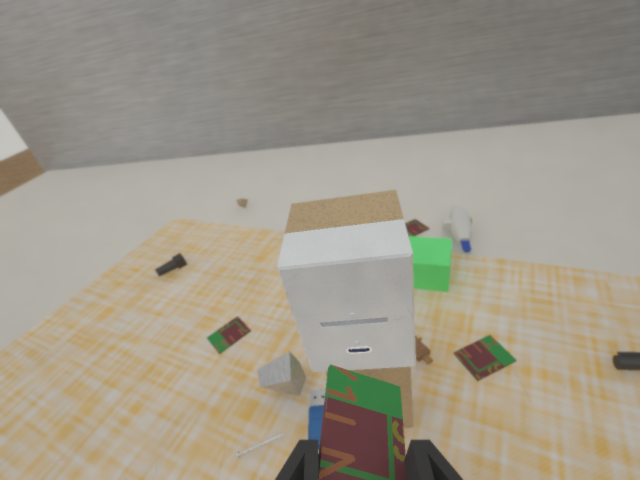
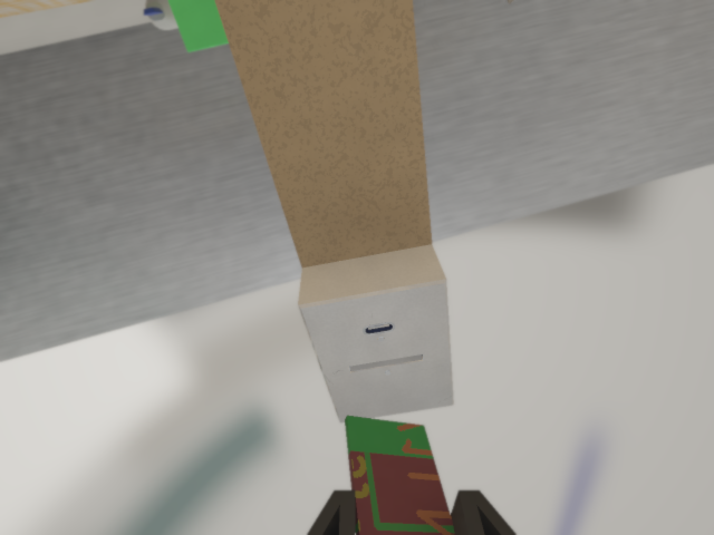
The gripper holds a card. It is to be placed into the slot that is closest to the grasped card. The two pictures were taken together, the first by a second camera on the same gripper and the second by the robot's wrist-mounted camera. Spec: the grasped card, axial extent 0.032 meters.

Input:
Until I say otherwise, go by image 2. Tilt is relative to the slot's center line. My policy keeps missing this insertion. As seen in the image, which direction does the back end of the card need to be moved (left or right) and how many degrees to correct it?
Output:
Left, 4 degrees
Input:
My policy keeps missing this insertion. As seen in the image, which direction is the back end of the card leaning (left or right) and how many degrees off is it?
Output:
Right, 4 degrees
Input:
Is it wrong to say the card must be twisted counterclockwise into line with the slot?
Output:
No
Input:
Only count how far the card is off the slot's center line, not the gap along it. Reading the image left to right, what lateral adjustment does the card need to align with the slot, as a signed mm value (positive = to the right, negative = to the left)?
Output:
+3 mm
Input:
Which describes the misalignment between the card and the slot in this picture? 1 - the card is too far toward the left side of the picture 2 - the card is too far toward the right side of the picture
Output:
1
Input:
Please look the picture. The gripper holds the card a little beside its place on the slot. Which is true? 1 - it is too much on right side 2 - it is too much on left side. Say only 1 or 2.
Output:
2
